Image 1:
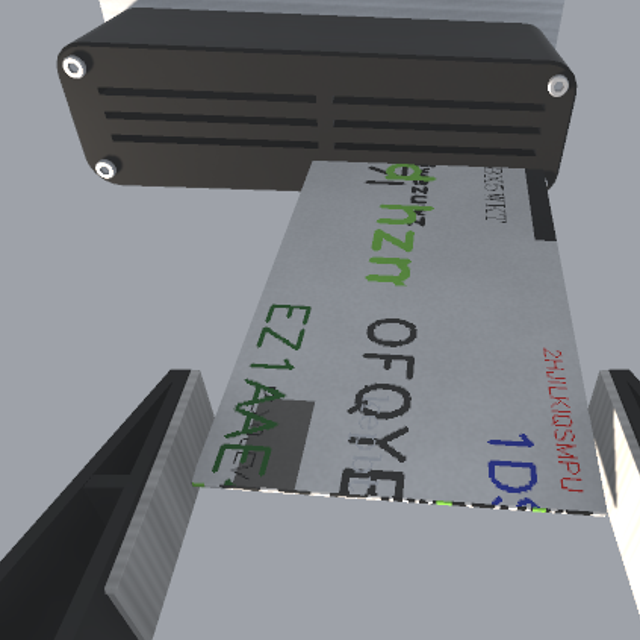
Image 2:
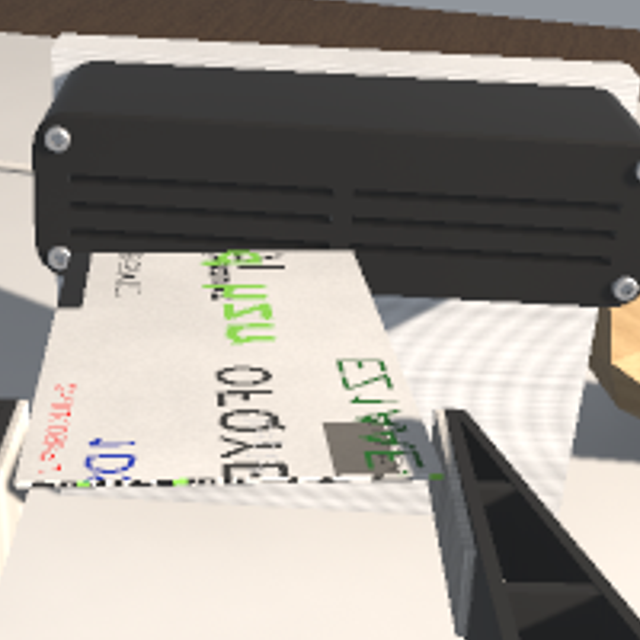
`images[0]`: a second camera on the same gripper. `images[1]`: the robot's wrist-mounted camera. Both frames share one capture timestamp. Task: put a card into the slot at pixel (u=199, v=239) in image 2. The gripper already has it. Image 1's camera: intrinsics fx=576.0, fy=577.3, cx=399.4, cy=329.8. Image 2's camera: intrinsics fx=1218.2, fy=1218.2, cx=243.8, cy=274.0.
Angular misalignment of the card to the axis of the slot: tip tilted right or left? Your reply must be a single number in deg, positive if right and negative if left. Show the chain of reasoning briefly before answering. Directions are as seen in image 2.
Tip at [211, 253]
50 mm back along its center line: [221, 362]
If it were straight, that would be at [194, 386]
The difference has a component of 22.7 px right
At about 6.51 px/mm, that's 22.7 / 6.51 = 3.5 mm
Its rear end leans asin(3.5 / 50) = 4° that way, so its tip points left
=> -4
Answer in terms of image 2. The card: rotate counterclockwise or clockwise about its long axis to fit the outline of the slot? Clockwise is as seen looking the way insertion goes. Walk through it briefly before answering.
Across its tip, its midline runs from [77, 255] to [344, 252]
Matched to the slot, that would run from [77, 250] to [344, 257]
So it's rolled about 2° counterclockwise
=> Clockwise
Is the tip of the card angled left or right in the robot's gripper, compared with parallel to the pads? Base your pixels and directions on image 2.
Left
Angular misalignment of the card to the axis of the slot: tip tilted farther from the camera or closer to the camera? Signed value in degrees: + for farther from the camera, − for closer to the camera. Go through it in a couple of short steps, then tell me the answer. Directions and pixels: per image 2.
Tip at [211, 253]
50 mm back along its center line: [221, 362]
If it were straight, that would be at [194, 386]
The difference has a component of 26.3 px closer to the camera
At about 5.66 px/mm, that's 26.3 / 5.66 = 4.6 mm
Its rear end leans asin(4.6 / 50) = 5° that way, so its tip points farther from the camera
=> +5
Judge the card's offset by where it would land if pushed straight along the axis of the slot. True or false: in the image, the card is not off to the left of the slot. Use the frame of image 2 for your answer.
True
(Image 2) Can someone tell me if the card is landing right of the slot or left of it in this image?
It's landing right of it.
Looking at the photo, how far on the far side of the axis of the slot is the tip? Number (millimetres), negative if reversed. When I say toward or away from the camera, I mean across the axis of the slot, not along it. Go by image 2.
-7.3
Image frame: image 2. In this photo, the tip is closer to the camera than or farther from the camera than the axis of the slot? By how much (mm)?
7.3 mm closer
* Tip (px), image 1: [426, 166]
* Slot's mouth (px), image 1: [439, 103]
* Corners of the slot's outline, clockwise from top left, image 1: [333, 95], [544, 103], [543, 111], [333, 103]
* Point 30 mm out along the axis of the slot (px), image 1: [446, 151]
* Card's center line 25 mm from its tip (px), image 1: [420, 227]
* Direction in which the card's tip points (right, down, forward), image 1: [0.08, -0.70, 0.71]
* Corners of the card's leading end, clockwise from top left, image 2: [77, 253], [345, 250], [344, 254], [77, 257]
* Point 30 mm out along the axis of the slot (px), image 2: [189, 302]
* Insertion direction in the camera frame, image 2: [0.03, -0.42, 0.91]
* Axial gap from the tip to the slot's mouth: 22.4 mm
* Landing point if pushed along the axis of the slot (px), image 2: [217, 209]
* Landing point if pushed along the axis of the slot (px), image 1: [423, 130]
